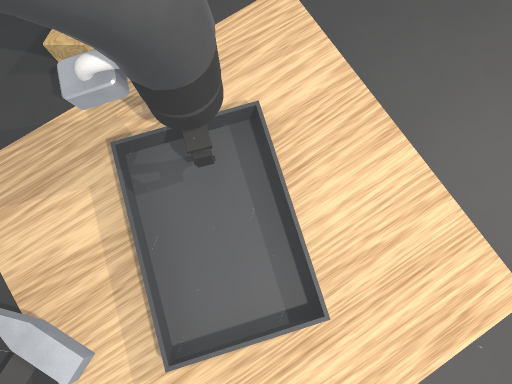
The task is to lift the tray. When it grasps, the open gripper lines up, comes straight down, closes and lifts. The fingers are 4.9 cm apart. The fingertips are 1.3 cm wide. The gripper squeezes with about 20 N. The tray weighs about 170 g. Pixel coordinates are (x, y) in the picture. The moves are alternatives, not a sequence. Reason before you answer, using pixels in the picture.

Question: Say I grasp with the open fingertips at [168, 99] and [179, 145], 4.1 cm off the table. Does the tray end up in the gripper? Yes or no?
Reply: Way in: clear.
Between the pads: nothing. They close 0.6 cm short of it.
Answer: No

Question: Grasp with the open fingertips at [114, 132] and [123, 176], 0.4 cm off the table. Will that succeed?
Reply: Way in: a finger hits the tray at [119, 167].
Answer: No.

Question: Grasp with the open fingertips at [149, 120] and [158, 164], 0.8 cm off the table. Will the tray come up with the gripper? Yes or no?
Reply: Way in: clear.
The fingers overlap it by 2.6 cm from their tips.
Width at the pads: 0.3 cm
Once gripped, the pads press on it head-on.
Weight: about 170 g
Center of mass: [217, 230], 11.4 cm horizontally from the middle of where it's gripped
The pads can hold that.
Answer: Yes
